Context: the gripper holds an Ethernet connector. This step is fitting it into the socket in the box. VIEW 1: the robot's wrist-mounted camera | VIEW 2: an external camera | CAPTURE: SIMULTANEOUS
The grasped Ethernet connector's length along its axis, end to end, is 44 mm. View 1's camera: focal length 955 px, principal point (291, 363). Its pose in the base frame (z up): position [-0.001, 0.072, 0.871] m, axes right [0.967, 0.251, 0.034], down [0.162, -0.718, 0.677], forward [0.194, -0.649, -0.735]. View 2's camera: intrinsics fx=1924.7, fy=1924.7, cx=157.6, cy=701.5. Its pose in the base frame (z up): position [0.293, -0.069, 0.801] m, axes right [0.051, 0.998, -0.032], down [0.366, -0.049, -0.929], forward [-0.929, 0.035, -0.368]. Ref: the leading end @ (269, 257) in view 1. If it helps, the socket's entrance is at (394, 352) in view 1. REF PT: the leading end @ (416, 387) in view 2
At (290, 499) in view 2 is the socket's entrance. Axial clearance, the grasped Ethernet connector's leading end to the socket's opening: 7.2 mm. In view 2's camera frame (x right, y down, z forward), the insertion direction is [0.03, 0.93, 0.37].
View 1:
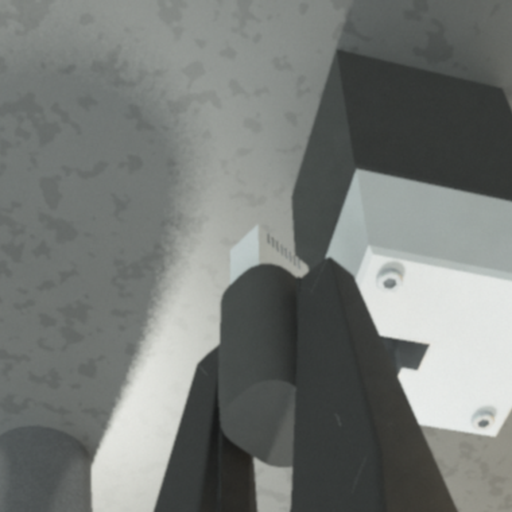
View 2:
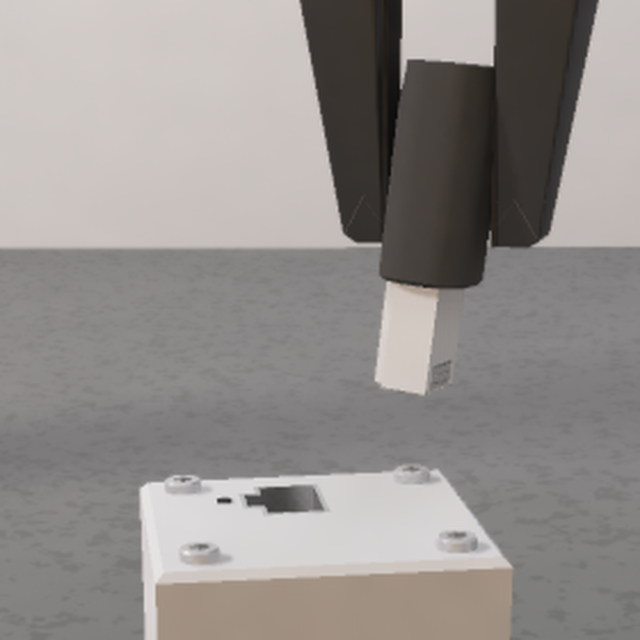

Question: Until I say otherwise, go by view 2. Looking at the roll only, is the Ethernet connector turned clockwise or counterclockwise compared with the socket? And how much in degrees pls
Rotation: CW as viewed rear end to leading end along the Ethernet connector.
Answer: Clockwise, 30°
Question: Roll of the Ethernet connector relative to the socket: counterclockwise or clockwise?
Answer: Clockwise
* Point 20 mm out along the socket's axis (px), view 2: (289, 344)
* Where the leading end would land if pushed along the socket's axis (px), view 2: (415, 436)
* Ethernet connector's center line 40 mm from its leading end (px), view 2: (454, 94)
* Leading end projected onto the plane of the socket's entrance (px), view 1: (268, 232)
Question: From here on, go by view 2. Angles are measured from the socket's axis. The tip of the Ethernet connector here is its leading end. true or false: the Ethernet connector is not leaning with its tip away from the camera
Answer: true
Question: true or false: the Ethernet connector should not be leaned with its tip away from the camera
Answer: false
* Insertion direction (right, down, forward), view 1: [-0.03, -0.68, 0.74]
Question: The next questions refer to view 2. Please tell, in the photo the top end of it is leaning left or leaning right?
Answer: right
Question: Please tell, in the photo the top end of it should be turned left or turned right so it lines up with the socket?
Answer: left
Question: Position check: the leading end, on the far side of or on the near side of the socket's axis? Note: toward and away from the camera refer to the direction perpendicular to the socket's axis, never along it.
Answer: Far side
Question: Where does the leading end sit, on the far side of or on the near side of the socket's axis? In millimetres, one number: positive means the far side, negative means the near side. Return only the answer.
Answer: 33.1
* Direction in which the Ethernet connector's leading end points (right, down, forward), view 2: [-0.08, 0.94, 0.34]
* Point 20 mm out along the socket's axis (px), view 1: (407, 427)
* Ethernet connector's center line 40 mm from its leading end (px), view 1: (277, 406)
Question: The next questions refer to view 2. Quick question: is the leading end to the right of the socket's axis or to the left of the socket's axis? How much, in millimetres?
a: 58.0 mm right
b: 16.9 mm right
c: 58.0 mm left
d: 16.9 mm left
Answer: b
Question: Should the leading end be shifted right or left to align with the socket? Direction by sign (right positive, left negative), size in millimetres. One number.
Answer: -16.9
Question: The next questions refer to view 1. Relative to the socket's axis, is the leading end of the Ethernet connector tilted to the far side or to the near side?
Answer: Far side
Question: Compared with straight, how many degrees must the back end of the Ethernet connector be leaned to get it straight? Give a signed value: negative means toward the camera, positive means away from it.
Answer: +7°
